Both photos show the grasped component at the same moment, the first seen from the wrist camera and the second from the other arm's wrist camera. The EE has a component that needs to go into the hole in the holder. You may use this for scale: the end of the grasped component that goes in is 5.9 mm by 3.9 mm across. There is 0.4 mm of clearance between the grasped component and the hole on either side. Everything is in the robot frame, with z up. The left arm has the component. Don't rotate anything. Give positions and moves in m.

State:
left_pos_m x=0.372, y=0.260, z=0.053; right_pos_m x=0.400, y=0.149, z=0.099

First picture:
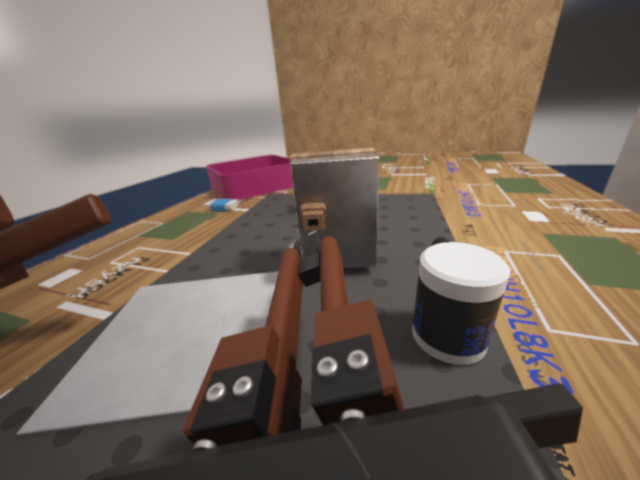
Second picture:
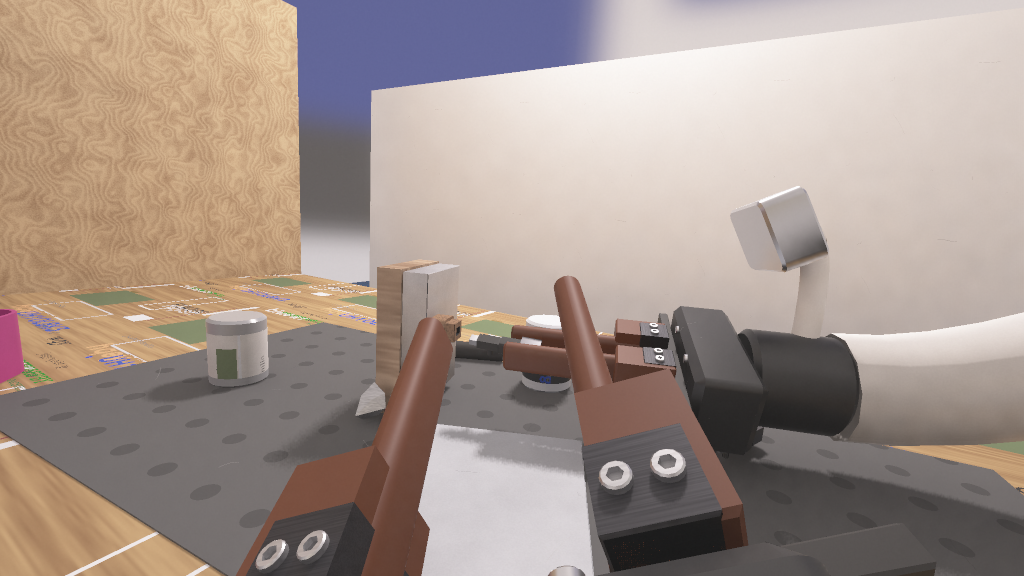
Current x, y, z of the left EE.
x=0.372, y=0.260, z=0.053
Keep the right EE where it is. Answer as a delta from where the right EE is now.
x=0.000, y=0.000, z=0.000
